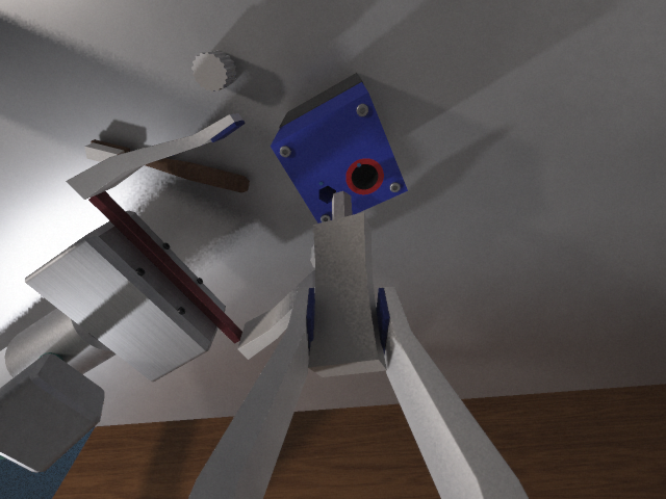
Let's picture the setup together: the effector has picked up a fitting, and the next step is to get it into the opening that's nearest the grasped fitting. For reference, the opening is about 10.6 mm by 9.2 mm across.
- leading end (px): (341, 197)
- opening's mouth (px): (327, 194)
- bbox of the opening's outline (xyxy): [318, 186, 336, 203]
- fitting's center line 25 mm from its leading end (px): (342, 235)
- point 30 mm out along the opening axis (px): (327, 222)
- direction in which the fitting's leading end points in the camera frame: [-0.01, -0.81, 0.59]
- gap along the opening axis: 6.8 mm
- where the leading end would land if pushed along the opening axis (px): (341, 192)
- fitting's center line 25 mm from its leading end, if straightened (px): (343, 221)
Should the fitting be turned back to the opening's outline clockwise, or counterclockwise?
counterclockwise
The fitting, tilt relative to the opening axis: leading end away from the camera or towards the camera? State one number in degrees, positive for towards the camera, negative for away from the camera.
19
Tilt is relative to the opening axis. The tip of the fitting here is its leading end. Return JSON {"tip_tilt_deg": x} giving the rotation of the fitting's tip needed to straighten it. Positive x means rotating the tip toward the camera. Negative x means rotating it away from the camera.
{"tip_tilt_deg": -19}
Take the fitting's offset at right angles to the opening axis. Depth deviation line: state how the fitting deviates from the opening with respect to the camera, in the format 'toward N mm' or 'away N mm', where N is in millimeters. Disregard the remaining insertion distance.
toward 1.2 mm
